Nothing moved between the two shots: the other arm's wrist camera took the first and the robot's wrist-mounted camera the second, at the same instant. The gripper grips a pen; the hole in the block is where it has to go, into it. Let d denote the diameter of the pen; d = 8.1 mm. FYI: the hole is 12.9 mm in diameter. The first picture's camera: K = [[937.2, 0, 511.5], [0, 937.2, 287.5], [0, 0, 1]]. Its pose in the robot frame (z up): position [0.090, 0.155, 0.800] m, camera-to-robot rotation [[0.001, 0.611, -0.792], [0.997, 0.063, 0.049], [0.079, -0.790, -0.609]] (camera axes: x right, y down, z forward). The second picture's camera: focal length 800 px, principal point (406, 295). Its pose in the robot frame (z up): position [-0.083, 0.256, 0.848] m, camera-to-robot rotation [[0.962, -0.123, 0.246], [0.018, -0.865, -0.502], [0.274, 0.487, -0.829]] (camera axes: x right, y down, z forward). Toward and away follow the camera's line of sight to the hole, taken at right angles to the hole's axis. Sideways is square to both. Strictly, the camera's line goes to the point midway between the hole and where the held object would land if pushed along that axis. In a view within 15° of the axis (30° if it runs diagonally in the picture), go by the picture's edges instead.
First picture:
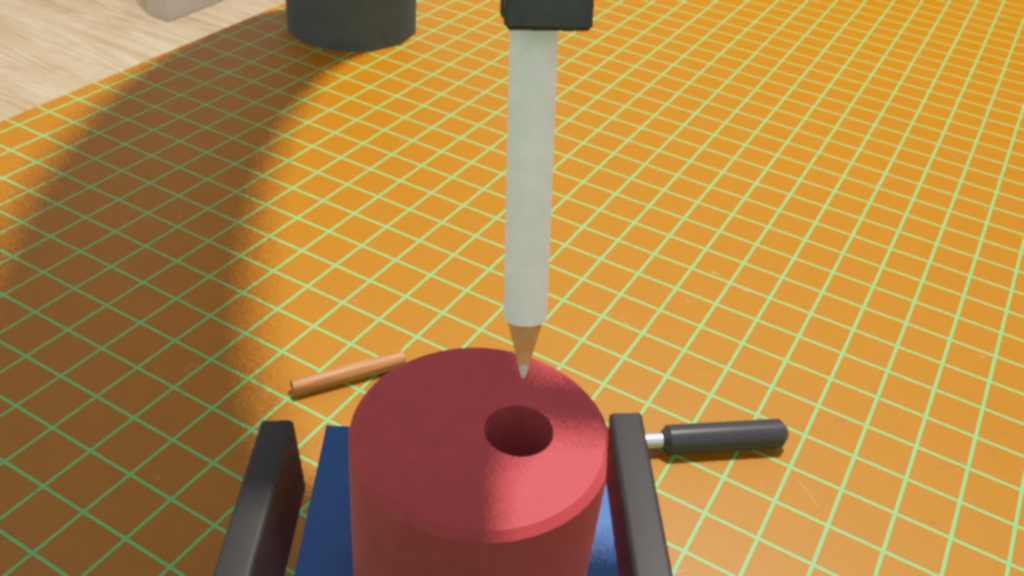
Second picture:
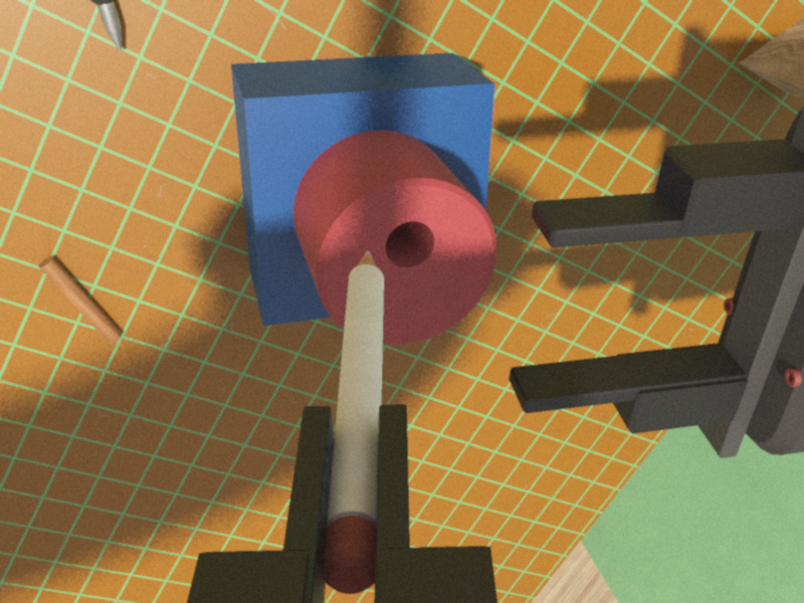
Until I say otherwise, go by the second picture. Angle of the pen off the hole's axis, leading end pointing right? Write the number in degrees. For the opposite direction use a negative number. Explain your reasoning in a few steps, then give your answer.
Leading end at (367, 252)
50 mm back along its center line: (360, 382)
If it were straight, that would be at (428, 366)
The difference has a component of 66.3 px left
At about 5.18 px/mm, that's 66.3 / 5.18 = 12.8 mm
Its rear end leans asin(12.8 / 50) = 15° that way, so its leading end points right
=> 15

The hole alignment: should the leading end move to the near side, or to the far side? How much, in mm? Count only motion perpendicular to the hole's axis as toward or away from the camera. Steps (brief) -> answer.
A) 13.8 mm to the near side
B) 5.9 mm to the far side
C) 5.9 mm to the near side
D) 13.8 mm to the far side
The second picture: leading end at (367, 252), hole at (410, 244)
The first picture: leading end at (523, 376), hole at (518, 430)
Let g be the gap along the axis, d the offset away from the second picture's camera, and s the offset to the right in the second picture
s ≈ -10.0 mm
In the second picture it looks -4.1 mm out along the axis: 0.51 g + 0.86 d + 0.04 s = -4.1
In the first picture it looks 10.2 mm out along the axis: 0.69 g - 0.39 d - 0.61 s = 10.2
Solving: g = 2.6 mm, d = -5.9 mm
=> B

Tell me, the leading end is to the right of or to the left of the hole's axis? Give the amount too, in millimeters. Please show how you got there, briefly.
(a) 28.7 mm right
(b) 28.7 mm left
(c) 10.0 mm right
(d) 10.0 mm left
Leading end at (367, 252), hole at (410, 244)
Gap along the axis ≈ 2.7 mm
Pushed straight in, it lands at (365, 247)
Its miss has a component of 40.1 px left
Scale that way ≈ 4.01 px/mm
Offset = 40.1 / 4.01 = 10.0 mm
=> d
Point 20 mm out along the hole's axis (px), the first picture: (528, 348)
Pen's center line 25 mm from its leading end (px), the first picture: (527, 254)
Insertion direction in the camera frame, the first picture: [-0.08, 0.79, 0.61]
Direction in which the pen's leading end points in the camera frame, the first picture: [-0.02, 0.92, 0.38]
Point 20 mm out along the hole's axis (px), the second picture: (434, 282)
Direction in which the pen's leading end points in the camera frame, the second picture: [-0.01, -0.55, 0.84]
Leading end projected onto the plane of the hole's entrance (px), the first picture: (522, 386)
